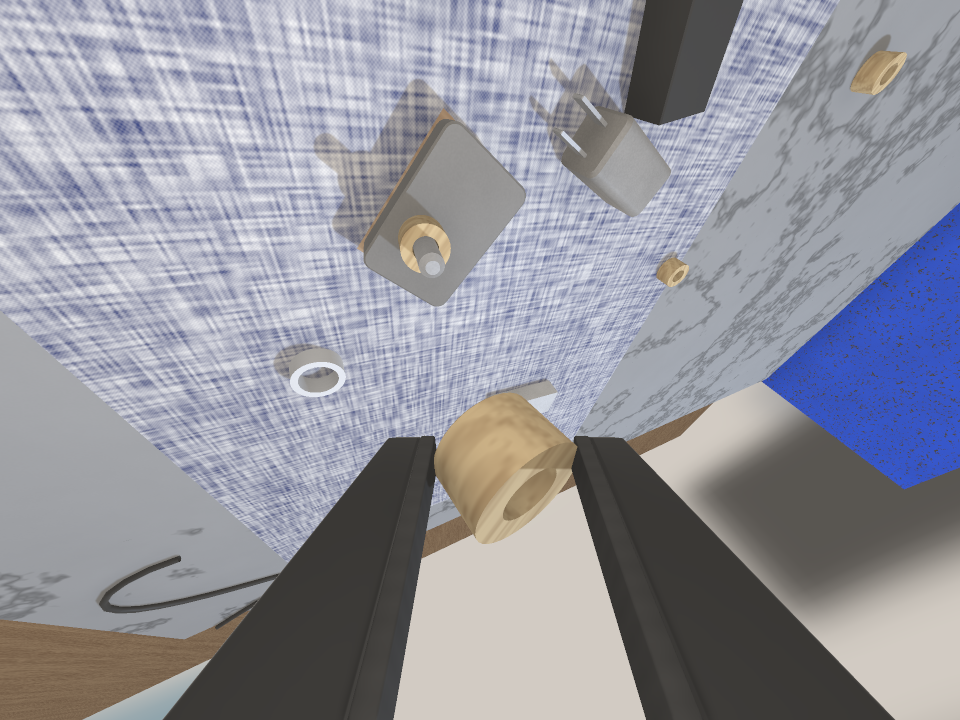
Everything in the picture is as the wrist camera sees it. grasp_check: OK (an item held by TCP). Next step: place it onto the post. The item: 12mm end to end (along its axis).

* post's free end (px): [432, 268]
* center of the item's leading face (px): [483, 438]
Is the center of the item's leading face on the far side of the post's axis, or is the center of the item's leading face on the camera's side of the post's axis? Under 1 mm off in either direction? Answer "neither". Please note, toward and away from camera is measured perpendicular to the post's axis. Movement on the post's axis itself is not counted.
neither
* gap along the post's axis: 71.4 mm
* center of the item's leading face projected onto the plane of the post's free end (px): [426, 268]
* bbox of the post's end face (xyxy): [425, 260, 440, 275]
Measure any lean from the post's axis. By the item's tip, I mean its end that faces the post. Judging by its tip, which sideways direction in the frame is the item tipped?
Left
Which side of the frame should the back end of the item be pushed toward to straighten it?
Left
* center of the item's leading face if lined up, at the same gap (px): [496, 436]
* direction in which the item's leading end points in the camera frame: [-0.56, -0.51, 0.65]
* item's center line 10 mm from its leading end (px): [522, 485]
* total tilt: 19°
